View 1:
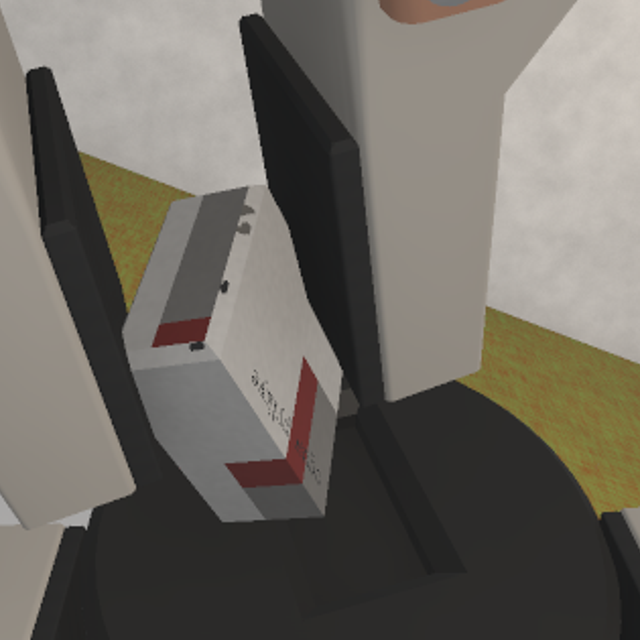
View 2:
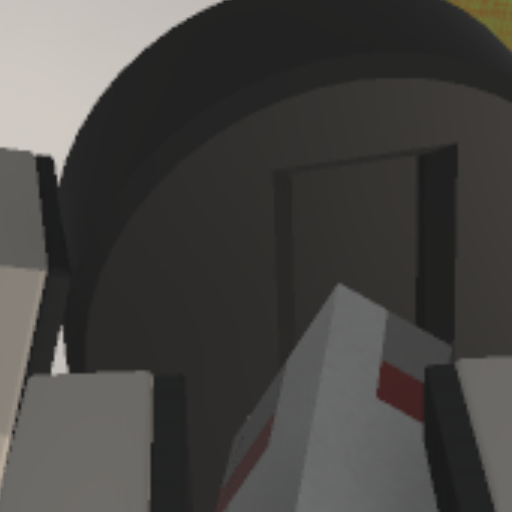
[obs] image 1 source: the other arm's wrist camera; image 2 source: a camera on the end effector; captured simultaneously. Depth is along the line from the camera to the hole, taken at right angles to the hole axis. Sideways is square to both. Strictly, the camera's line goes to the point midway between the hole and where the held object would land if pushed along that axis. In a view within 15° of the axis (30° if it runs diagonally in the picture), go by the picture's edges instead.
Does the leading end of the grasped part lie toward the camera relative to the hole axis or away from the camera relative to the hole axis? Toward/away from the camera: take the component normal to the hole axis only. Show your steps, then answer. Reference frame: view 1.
View 1: leading end at [292, 430], hole at [339, 485]
View 2: leading end at [340, 384], hole at [367, 282]
Let g be the gap along the axis, d the offset away from view 1's camera, and s the offset to the right in view 1
s ≈ -4.7 mm
In view 1 it looks 4.2 mm out along the axis: 0.65 g + 0.76 d + 0.03 s = 4.2
In view 2 it looks 5.6 mm out along the axis: 0.67 g - 0.55 d + 0.5 s = 5.6
Solving: g = 9.7 mm, d = -2.6 mm
Final answer: toward
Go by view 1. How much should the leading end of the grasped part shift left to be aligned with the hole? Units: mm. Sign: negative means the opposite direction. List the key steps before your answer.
Leading end at [292, 430], hole at [339, 485]
Gap along the axis ≈ 9.8 mm
Pushed straight in, it lands at [290, 503]
Its miss has a component of 48.1 px left
Scale that way ≈ 10.19 px/mm
Offset = 48.1 / 10.19 = 4.7 mm
Final answer: -4.7
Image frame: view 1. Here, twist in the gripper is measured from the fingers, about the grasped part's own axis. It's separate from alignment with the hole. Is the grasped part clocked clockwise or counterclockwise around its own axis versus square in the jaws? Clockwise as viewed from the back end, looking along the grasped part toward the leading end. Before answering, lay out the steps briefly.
Across its leading end, its midline runs from [256, 433] to [329, 427]
Square in the fingers, that would run from [257, 449] to [327, 411]
So it's rolled about 28° clockwise
Final answer: clockwise
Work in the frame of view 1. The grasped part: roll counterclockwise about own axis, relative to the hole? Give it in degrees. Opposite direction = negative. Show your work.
Across its leading end, its midline runs from [256, 433] to [329, 427]
Matched to the hole, that would run from [257, 449] to [327, 411]
So it's rolled about 28° clockwise
Final answer: -28
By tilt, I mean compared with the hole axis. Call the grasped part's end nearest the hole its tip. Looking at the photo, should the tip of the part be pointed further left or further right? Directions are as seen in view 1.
It should be pointed further left.
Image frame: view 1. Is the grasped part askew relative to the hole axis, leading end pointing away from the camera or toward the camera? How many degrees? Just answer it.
9° away
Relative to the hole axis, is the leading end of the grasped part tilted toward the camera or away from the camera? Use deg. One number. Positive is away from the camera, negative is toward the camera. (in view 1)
9
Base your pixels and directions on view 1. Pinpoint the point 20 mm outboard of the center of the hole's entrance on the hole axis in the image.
[351, 328]
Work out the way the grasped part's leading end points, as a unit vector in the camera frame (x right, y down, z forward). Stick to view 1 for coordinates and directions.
[0.36, 0.75, 0.55]
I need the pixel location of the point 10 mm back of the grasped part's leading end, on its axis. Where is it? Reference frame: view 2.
[322, 492]
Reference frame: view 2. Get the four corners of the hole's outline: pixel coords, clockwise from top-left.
[297, 187], [434, 167], [431, 369], [302, 392]
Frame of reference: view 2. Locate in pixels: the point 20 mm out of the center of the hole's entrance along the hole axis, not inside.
[457, 471]
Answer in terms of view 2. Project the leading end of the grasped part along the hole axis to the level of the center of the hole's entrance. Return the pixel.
[305, 298]
